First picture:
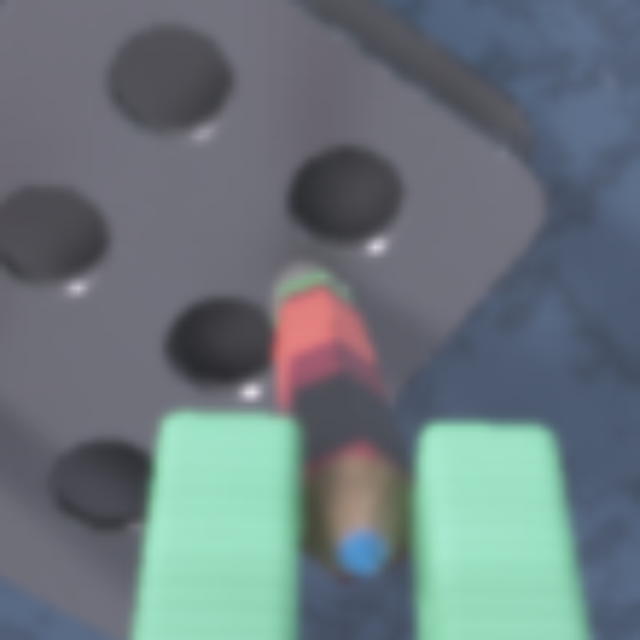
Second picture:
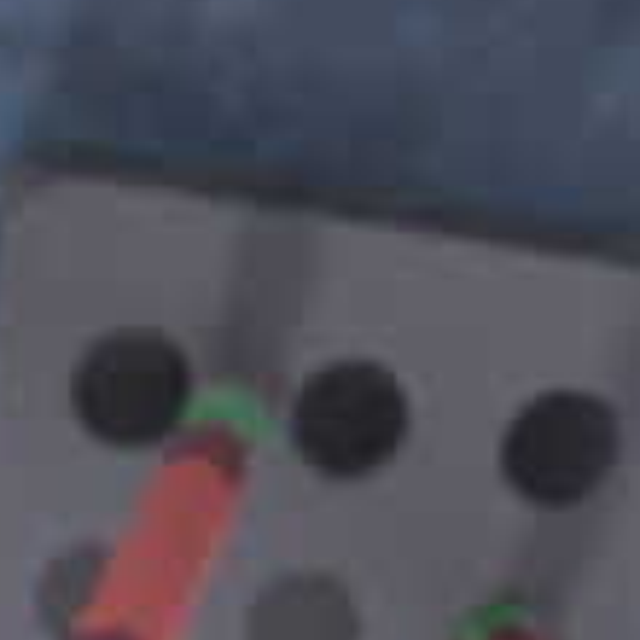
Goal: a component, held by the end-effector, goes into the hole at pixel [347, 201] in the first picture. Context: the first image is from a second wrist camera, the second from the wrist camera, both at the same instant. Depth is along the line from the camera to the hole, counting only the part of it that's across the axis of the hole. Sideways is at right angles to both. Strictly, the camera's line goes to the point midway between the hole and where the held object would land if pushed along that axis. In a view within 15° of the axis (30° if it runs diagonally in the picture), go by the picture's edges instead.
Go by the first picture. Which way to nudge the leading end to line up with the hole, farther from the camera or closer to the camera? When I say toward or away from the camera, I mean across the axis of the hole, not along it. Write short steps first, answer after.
The first picture: leading end at (310, 298), hole at (347, 201)
The second picture: leading end at (249, 378), hole at (134, 388)
Let g be the gap along the axis, d the offset away from the first picture's camera, and s the offset to the right in the first picture
s ≈ -4.8 mm
In the first picture it looks 12.9 mm out along the axis: 0.44 g + 0.9 d + 0.02 s = 12.9
In the second picture it looks 13.3 mm across the axis (right is positive): 1.0 d - 0.06 s = 13.3
Solving: g = 2.9 mm, d = 13.0 mm
Answer: Closer
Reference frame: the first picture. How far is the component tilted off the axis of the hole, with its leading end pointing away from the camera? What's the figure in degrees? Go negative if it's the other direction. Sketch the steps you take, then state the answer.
If it were straight, the component would be seen about 29° from end-on
It's seen about 7° from end-on
Its back end leans 29 - 7 = 22° closer to the camera, so its leading end points farther from the camera
Answer: 22
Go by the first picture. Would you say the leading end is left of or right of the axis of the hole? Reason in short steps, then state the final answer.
Leading end at (310, 298), hole at (347, 201)
Gap along the axis ≈ 2.8 mm
Pushed straight in, it lands at (311, 288)
Its miss has a component of 36.1 px left
Scale that way ≈ 7.5 px/mm
Offset = 36.1 / 7.5 = 4.8 mm
Answer: Left
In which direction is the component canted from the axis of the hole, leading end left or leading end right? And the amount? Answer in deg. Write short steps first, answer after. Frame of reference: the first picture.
Leading end at (310, 298)
50 mm back along its center line: (322, 354)
If it were straight, that would be at (307, 509)
The difference has a component of 15.2 px right
At about 9.01 px/mm, that's 15.2 / 9.01 = 1.7 mm
Its back end leans asin(1.7 / 50) = 2° that way, so its leading end points left
Answer: Left, 2°
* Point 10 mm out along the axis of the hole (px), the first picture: (347, 235)
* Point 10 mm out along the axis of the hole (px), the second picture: (144, 410)
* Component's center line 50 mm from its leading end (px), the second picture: (158, 566)
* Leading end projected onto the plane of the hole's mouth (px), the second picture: (246, 372)
